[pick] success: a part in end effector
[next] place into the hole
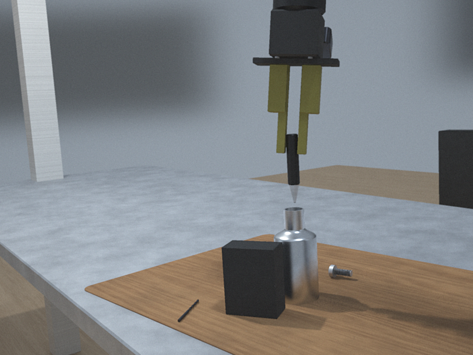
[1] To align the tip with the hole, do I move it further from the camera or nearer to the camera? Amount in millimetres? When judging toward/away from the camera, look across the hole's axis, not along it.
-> Unclear from this view: probably between 10.0 mm nearer and 13.0 mm further. A closer look or another angle would help.
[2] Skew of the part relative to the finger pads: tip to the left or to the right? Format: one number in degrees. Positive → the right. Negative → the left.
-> +5
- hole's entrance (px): (293, 209)
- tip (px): (294, 202)
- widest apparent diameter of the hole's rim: 18 px
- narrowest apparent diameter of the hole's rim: 3 px
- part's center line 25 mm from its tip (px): (293, 179)
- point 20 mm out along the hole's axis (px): (292, 190)
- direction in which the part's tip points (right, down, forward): [0.06, 0.99, 0.13]
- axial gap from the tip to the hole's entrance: 6.9 mm
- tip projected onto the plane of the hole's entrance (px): (295, 208)
